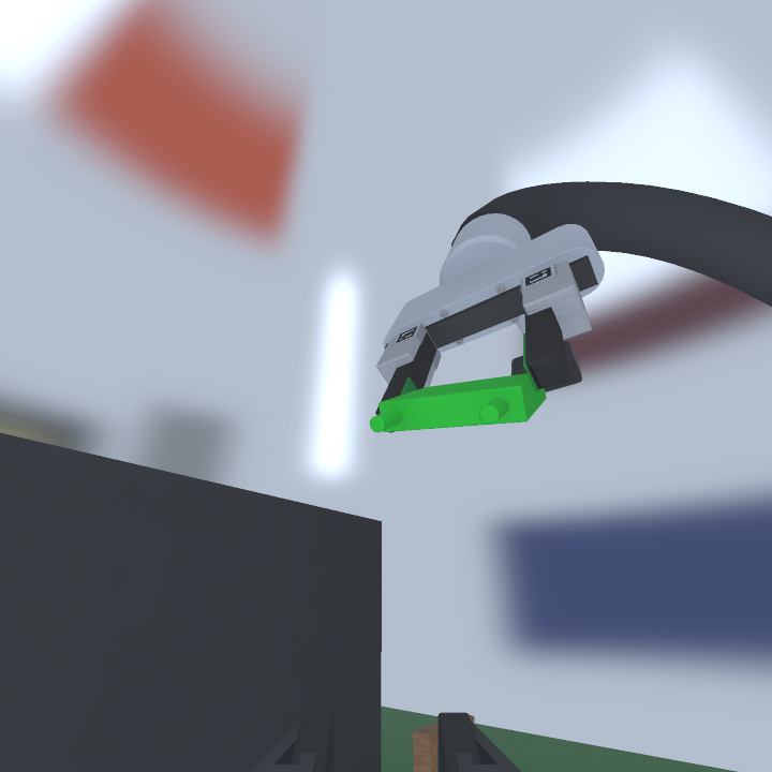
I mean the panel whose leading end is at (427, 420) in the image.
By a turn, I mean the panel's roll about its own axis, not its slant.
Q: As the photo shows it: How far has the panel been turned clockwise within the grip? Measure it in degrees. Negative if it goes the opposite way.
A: +10.4

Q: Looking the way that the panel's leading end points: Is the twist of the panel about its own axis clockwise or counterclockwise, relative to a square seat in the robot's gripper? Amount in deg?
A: counterclockwise, 10.4°

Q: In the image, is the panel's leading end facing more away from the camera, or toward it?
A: toward
